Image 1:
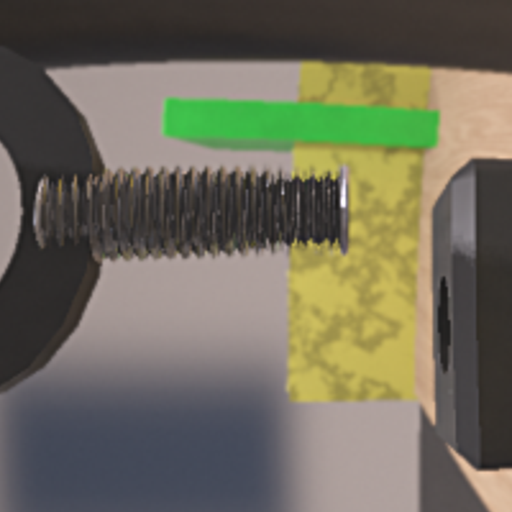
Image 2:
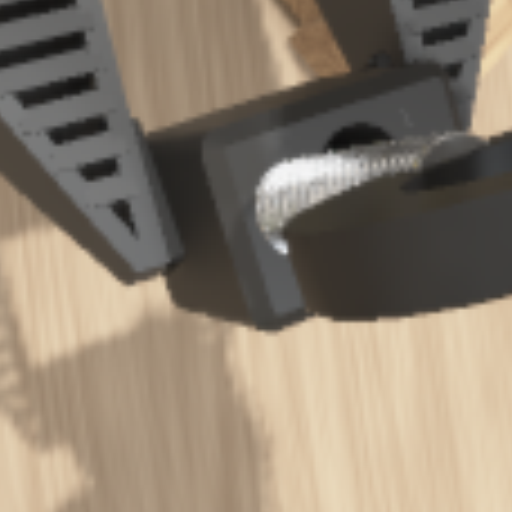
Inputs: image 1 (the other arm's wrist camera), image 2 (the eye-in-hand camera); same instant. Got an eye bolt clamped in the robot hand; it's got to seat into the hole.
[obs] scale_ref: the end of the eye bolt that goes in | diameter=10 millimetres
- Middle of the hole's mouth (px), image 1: x=443, y=325
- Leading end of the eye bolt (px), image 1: x=347, y=210
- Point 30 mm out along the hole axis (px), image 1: x=166, y=329
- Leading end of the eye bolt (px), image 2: x=300, y=207
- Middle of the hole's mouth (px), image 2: x=362, y=171
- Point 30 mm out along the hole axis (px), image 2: x=503, y=169
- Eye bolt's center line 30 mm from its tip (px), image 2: x=445, y=195
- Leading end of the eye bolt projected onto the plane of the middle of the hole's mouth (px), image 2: x=262, y=206
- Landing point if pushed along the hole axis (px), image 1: x=442, y=210
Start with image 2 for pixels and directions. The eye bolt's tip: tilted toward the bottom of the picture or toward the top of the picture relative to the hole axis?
Down
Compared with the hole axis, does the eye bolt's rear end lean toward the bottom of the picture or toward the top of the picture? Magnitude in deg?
Up, 3 degrees
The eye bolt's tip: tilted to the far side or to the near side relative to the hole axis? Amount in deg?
0 degrees
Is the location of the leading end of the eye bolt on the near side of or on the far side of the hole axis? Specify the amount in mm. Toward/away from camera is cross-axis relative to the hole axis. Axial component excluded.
Near side, 11.7 mm
